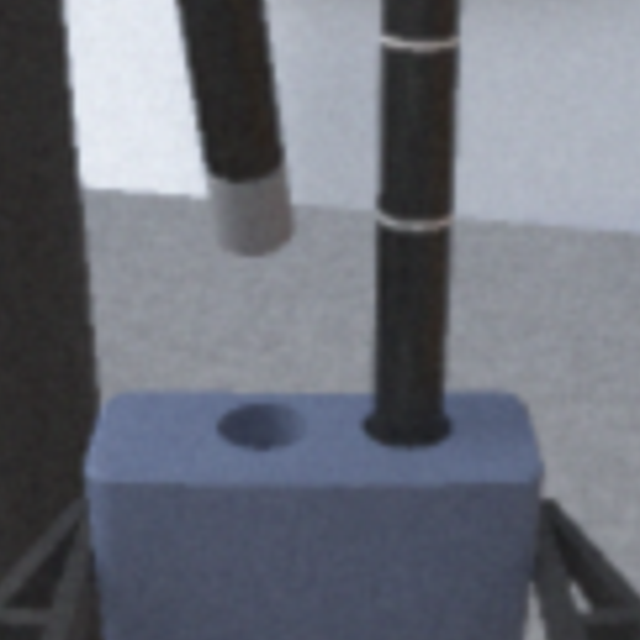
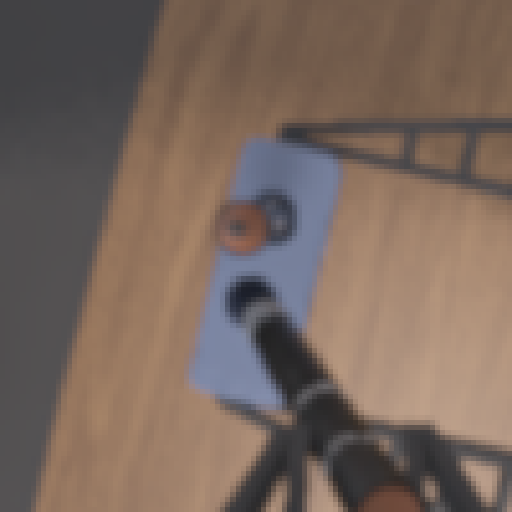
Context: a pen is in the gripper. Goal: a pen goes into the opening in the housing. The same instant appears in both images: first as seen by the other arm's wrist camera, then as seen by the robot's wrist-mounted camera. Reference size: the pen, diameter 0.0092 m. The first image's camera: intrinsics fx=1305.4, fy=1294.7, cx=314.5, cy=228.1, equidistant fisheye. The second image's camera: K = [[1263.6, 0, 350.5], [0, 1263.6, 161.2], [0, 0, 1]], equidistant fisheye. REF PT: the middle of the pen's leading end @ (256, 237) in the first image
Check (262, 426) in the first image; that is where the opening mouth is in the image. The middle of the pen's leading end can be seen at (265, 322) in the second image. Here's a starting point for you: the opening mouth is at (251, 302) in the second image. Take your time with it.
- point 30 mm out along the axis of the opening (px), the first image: (258, 210)
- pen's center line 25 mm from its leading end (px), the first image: (227, 49)
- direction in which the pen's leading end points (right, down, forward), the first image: [0.09, 0.79, 0.60]
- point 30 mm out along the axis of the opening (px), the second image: (238, 315)
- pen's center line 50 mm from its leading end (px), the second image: (315, 402)
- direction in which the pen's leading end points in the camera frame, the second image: [-0.22, -0.13, 0.97]
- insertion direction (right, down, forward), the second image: [0.00, 0.02, 1.00]
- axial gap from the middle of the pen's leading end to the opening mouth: 28.7 mm
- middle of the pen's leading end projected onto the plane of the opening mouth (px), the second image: (275, 308)
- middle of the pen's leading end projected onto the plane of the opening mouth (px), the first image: (260, 448)

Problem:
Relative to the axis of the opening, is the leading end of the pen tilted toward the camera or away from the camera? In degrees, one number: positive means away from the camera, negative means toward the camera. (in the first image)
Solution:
14

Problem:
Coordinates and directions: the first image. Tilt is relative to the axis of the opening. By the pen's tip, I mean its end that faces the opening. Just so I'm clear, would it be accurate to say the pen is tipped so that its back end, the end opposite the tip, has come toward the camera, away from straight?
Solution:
Yes

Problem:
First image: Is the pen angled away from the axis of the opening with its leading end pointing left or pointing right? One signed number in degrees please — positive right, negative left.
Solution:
6

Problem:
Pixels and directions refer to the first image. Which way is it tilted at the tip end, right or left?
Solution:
right

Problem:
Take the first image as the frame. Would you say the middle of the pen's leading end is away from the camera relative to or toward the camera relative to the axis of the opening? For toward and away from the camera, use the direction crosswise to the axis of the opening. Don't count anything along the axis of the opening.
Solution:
toward

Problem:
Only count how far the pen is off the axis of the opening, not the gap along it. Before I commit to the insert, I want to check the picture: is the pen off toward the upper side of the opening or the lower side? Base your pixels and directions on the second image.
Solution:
It's off toward the lower side in the picture.

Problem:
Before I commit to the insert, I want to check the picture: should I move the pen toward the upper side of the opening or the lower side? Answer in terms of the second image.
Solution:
Move it toward the upper side in the picture.
